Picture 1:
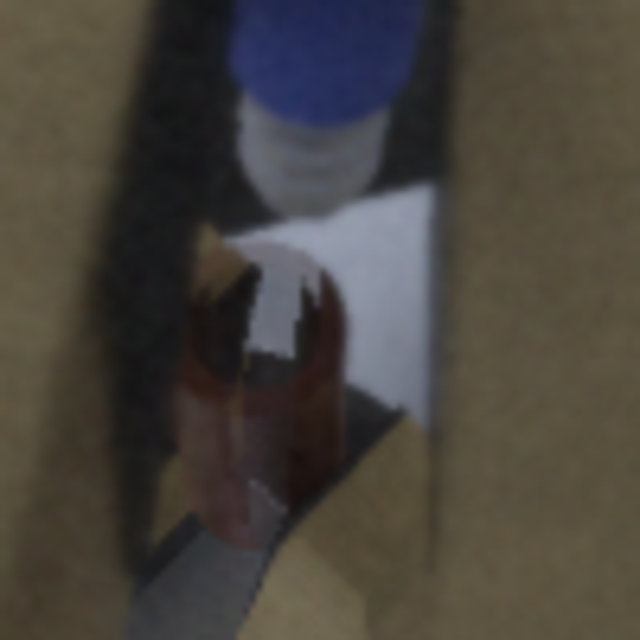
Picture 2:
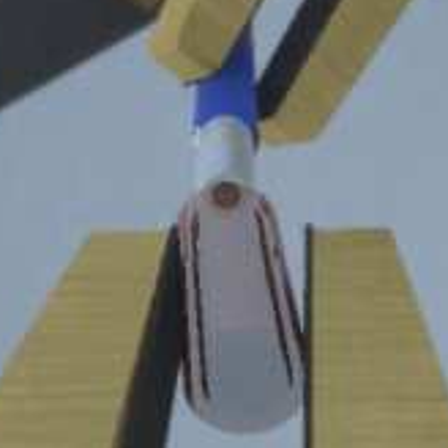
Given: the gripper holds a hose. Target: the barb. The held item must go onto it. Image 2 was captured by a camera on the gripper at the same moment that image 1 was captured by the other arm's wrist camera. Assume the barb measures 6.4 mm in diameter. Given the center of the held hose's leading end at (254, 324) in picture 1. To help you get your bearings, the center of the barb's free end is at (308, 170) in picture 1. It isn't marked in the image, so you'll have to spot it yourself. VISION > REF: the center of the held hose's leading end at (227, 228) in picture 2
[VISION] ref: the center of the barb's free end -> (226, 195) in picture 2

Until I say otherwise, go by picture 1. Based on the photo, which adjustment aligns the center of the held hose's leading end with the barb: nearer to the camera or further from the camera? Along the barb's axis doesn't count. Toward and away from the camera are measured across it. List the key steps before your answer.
Picture 1: leading end at (254, 324), barb at (308, 170)
Picture 2: leading end at (227, 228), barb at (226, 195)
Let g be the gap along the axis, d the offset away from picture 1's camera, and s the offset to the right in picture 1
s ≈ -2.0 mm
In picture 1 it looks 8.1 mm out along the axis: 0.34 g - 0.94 d - 0.02 s = 8.1
In picture 2 it looks 3.1 mm out along the axis: 0.4 g + 0.74 d + 0.54 s = 3.1
Solving: g = 15.8 mm, d = -2.9 mm
So: Further

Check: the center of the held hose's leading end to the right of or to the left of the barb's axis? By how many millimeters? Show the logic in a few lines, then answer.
Leading end at (254, 324), barb at (308, 170)
Gap along the axis ≈ 15.7 mm
Pushed straight on, it lands at (260, 226)
Its miss has a component of 42.9 px to the left
Scale that way ≈ 21.64 px/mm
Offset = 42.9 / 21.64 = 2.0 mm
So: Left, 2.0 mm

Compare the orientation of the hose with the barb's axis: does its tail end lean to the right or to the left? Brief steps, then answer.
Leading end at (254, 324)
20 mm back along its center line: (262, 438)
If it were straight, that would be at (248, 424)
The difference has a component of 14.6 px to the right
At about 17.41 px/mm, that's 14.6 / 17.41 = 0.8 mm
Its tail end leans asin(0.8 / 20) = 2° that way, so its leading end points to the left
So: Right
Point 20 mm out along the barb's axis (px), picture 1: (295, 297)
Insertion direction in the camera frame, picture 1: [0.10, -0.39, -0.91]
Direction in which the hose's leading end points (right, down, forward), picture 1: [0.06, -0.43, -0.90]
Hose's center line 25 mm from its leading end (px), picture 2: (245, 368)
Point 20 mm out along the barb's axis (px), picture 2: (225, 283)
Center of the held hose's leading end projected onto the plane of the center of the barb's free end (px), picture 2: (227, 164)

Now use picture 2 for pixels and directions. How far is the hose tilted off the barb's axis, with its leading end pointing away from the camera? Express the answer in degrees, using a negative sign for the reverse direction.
0
